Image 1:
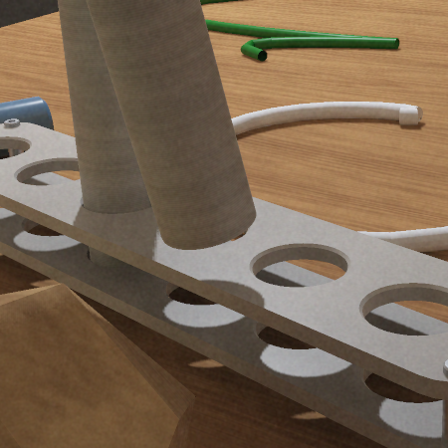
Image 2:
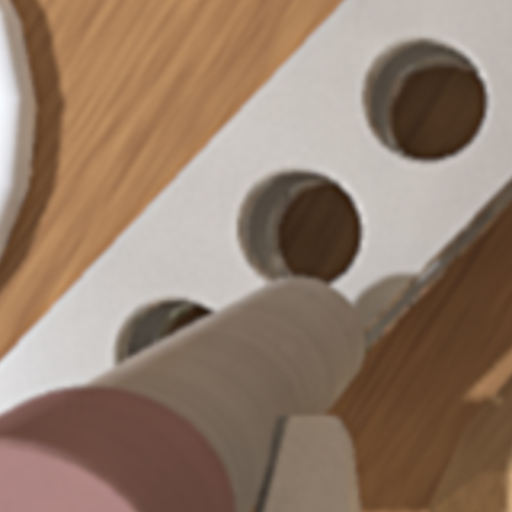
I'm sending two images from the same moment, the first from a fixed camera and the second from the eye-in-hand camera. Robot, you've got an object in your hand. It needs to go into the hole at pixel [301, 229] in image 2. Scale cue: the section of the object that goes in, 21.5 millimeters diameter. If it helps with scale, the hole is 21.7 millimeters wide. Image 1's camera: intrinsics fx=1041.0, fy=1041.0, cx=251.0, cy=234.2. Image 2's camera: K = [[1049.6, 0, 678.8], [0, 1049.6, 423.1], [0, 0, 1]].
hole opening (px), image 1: (299, 264)
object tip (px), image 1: (208, 223)
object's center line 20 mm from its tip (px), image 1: (185, 142)
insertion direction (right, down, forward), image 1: [0.05, 0.91, 0.40]
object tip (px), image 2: (301, 339)
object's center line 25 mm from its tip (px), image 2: (264, 371)
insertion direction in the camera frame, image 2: [-0.04, -0.09, 1.00]
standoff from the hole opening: 12 mm
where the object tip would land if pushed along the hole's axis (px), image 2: (322, 338)
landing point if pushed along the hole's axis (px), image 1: (212, 273)

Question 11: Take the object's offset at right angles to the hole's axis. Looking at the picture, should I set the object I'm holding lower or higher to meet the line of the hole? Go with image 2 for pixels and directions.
higher

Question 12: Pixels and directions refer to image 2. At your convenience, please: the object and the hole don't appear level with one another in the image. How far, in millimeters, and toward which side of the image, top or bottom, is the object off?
Toward the bottom, 19 mm

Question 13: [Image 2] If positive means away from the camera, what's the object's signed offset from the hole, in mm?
-6 mm

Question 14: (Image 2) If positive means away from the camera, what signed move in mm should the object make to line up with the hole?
+6 mm

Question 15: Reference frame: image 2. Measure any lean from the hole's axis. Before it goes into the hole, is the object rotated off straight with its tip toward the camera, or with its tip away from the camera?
It's rotated with its tip away from the camera.

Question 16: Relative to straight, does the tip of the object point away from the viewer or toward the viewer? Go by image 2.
away

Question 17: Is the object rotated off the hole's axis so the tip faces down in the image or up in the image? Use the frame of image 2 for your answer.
up

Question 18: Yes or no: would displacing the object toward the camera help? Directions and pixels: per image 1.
No

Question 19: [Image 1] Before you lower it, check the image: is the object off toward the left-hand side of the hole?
Yes

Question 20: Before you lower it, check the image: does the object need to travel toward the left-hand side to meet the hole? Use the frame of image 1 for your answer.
No
